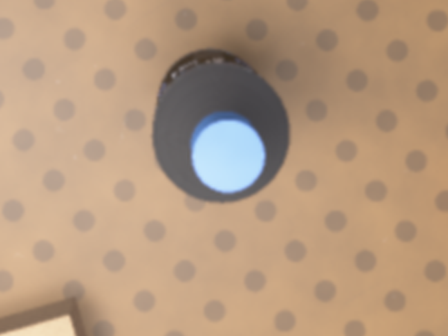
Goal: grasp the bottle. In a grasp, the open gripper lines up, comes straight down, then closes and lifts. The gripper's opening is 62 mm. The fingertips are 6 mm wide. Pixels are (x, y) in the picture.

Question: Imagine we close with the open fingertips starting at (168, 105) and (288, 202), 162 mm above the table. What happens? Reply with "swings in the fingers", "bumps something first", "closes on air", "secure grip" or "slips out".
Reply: secure grip
